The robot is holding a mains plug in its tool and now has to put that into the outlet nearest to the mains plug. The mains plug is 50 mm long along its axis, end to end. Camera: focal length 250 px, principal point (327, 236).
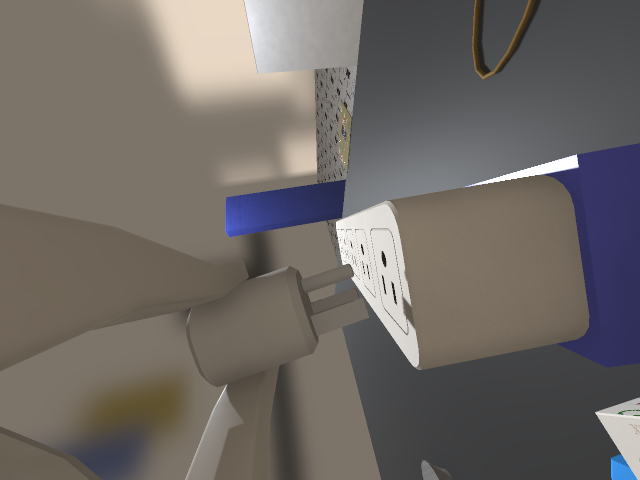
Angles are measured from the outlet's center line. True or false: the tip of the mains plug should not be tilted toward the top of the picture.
True
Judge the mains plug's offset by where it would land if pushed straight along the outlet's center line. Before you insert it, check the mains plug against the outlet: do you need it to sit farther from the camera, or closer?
Farther
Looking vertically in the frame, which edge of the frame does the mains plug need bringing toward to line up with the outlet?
The top edge
